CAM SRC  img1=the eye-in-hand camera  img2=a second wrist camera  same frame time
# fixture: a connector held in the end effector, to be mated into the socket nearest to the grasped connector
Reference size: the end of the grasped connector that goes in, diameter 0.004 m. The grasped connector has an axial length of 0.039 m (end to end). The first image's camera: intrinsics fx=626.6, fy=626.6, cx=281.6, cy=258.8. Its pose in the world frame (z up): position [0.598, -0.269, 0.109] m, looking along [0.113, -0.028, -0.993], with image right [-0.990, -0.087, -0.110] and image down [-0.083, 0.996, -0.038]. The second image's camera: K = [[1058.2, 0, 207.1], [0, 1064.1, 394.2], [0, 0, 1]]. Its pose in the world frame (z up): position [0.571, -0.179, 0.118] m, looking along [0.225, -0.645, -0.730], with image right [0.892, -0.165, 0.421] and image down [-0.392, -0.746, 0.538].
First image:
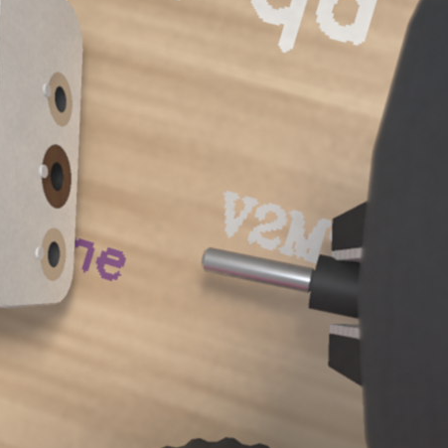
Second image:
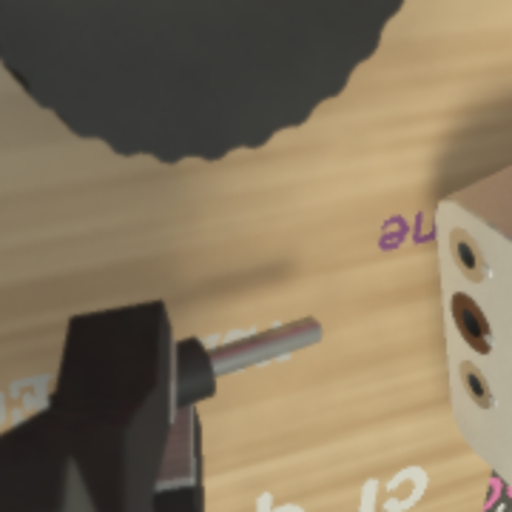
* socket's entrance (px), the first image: (53, 254)
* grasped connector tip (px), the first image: (203, 258)
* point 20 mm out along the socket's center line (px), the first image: (172, 257)
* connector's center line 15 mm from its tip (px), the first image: (295, 277)
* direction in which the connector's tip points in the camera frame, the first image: [-0.97, -0.20, 0.12]
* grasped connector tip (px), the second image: (317, 328)
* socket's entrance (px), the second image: (466, 255)
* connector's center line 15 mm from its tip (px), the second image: (222, 360)
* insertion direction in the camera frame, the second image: [0.88, -0.43, 0.19]
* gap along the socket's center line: 25 mm
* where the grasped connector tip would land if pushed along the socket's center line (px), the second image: (466, 255)
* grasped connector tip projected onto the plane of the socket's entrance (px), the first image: (53, 254)
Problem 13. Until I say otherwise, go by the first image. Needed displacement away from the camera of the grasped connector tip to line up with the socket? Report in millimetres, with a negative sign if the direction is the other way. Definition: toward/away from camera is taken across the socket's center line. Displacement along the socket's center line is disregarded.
0
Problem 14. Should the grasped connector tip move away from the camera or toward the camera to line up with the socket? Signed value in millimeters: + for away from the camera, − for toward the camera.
0
